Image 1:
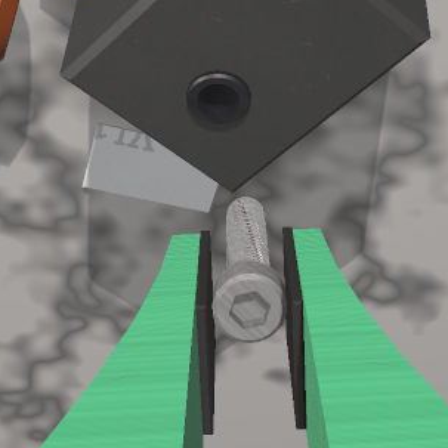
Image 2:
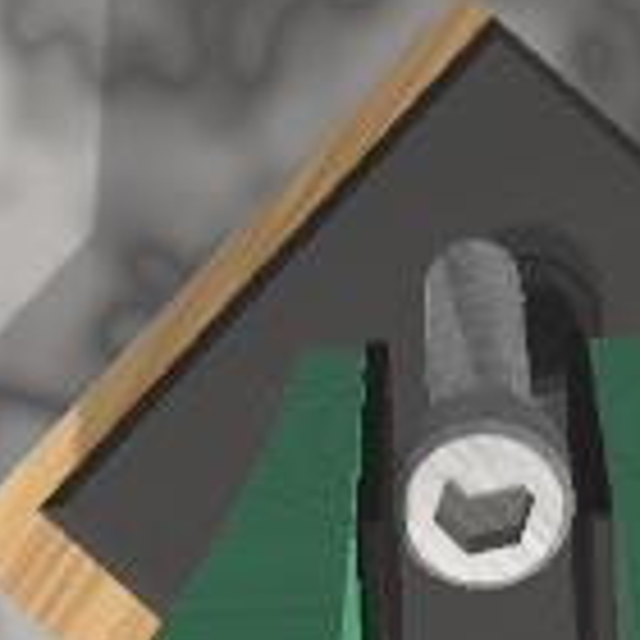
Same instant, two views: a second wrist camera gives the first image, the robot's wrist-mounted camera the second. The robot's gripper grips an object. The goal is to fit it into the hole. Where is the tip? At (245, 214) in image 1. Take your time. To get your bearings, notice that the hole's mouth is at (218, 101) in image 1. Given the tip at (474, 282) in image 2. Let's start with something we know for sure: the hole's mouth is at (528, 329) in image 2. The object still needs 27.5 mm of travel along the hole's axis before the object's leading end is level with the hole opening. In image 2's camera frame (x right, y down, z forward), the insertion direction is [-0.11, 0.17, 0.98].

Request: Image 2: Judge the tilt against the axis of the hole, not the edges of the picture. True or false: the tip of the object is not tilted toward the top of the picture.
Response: False
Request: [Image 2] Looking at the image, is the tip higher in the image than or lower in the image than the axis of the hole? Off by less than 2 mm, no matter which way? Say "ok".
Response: ok
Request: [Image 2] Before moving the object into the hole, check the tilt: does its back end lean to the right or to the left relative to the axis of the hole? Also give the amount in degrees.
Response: Left, 2.0°
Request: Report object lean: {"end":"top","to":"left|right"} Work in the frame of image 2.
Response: {"end":"top","to":"left"}
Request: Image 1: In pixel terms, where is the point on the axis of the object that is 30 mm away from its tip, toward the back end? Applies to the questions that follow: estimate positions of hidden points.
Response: (248, 287)
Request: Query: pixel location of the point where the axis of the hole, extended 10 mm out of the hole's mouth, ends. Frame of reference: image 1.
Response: (215, 139)
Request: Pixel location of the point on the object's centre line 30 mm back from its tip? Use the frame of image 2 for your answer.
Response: (481, 455)
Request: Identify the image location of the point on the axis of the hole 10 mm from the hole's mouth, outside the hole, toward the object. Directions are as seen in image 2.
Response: (539, 312)
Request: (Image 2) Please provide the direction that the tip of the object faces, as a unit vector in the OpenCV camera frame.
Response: [-0.07, -0.27, 0.96]
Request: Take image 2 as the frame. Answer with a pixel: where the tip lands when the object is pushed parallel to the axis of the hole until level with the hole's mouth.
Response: (452, 332)
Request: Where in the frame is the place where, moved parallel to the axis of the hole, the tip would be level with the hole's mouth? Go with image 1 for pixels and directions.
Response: (251, 101)
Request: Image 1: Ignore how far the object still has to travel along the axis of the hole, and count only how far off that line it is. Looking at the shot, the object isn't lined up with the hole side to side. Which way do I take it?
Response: Left
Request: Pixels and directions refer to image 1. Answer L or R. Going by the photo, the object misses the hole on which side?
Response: R
